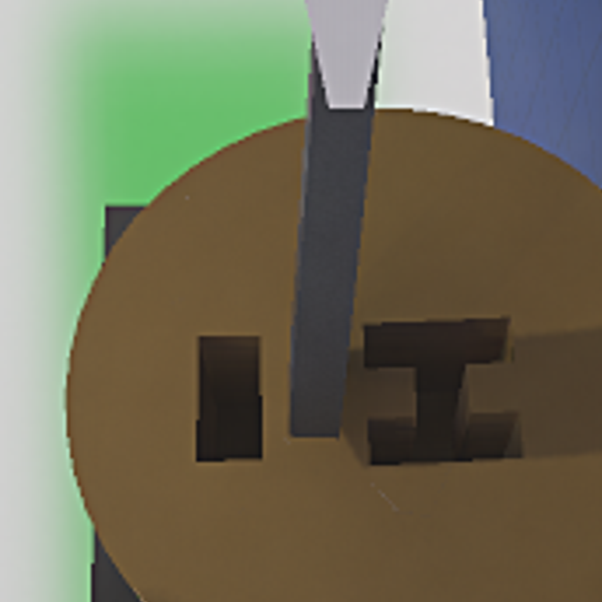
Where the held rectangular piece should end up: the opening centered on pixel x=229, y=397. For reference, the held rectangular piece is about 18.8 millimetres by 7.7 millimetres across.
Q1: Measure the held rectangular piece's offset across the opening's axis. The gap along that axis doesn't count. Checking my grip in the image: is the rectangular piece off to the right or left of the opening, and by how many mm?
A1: Right, 13.3 mm

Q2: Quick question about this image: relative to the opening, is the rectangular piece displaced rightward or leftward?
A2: It's displaced rightward.

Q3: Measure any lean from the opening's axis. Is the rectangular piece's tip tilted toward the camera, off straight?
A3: Yes.

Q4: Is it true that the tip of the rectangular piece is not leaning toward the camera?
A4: No

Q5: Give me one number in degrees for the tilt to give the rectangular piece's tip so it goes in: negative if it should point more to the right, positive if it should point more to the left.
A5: -8°

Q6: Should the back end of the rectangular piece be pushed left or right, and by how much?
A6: Left, 8°

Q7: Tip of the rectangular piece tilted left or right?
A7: Left

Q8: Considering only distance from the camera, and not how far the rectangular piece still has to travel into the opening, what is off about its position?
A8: It is too close to the camera

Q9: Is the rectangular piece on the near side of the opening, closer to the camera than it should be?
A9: Yes
